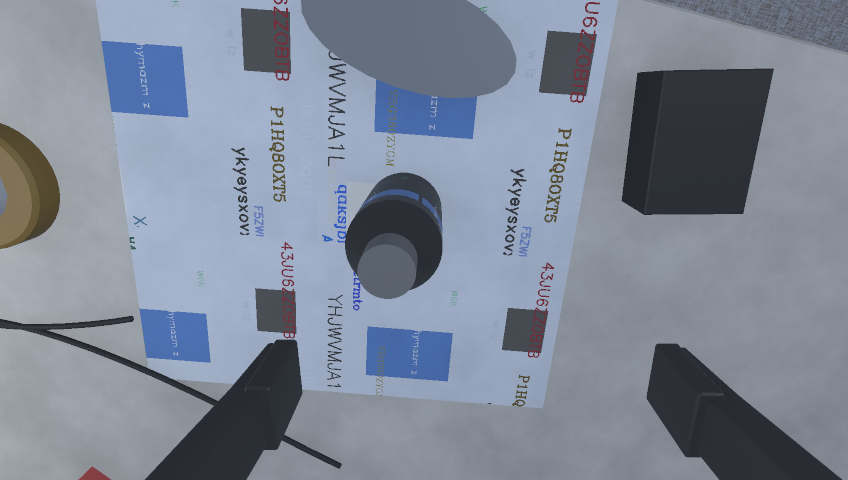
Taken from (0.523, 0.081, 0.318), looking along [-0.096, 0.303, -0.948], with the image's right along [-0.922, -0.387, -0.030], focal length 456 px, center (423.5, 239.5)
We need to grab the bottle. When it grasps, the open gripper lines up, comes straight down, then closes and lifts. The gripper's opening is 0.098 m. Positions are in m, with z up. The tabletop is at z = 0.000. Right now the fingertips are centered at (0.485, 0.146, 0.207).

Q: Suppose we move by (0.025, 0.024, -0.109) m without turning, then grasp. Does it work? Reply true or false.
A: true

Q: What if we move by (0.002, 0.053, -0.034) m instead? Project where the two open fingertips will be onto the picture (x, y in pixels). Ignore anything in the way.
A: (279, 421) and (532, 425)

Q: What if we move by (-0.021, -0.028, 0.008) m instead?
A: (404, 329) and (799, 332)

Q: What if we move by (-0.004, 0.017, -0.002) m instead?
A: (295, 413) and (626, 418)

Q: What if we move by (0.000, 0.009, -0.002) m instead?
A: (292, 387) and (630, 392)

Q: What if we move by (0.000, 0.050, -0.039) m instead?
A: (290, 408) and (538, 411)

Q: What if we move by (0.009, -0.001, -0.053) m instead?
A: (317, 278) and (569, 280)

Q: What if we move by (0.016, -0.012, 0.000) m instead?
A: (256, 311) and (620, 314)
